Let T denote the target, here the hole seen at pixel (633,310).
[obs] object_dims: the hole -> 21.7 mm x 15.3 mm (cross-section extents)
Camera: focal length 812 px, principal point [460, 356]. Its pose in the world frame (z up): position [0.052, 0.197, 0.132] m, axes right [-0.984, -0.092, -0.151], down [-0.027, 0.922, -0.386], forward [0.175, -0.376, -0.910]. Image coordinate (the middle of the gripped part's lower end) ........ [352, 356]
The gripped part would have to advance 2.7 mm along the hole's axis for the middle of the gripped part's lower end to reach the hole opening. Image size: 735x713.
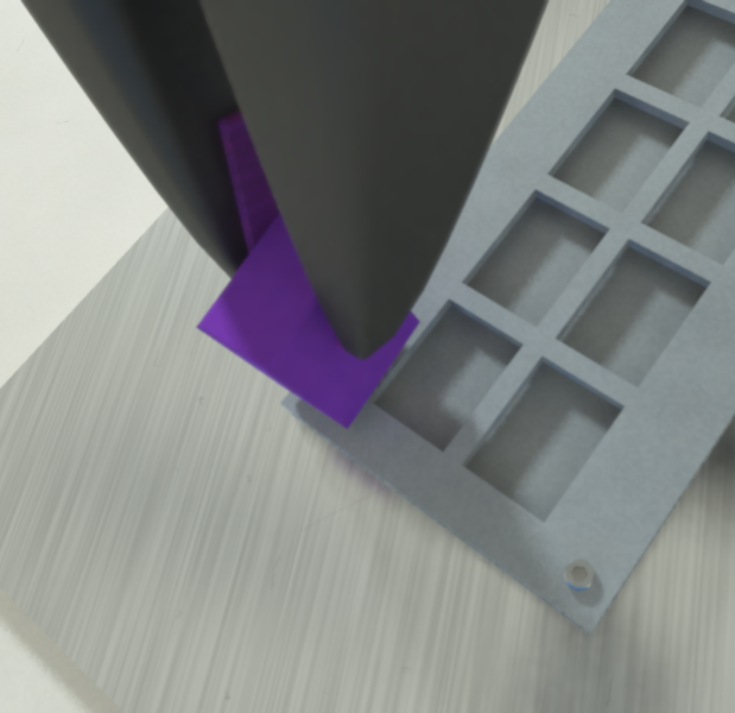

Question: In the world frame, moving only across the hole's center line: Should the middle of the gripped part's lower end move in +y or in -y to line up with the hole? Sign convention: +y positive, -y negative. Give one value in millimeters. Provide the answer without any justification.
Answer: -10.4
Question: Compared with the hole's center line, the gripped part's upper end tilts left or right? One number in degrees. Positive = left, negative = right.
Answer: +8
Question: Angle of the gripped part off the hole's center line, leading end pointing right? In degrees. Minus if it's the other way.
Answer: +8
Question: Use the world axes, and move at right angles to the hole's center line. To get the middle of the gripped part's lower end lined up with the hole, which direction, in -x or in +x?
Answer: -x
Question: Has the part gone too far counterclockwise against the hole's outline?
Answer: Yes
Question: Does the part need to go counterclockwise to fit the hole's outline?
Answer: No
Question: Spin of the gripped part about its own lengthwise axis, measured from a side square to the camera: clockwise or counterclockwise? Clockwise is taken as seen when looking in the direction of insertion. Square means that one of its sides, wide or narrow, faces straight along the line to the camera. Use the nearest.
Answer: Counterclockwise
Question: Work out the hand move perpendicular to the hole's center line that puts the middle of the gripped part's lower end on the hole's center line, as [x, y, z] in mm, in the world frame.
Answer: [-44.4, -10.4, 0.0]
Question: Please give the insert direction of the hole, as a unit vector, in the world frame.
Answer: [0.00, 0.00, -1.00]
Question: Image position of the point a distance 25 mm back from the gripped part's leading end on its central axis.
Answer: [277, 288]
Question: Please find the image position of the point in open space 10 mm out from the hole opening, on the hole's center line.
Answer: [635, 280]
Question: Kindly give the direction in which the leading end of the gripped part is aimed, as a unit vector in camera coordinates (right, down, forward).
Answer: [0.29, 0.36, 0.89]
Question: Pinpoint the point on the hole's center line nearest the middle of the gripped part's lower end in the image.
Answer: [633, 302]
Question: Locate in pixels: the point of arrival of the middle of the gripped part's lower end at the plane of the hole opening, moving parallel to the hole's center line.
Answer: [357, 362]
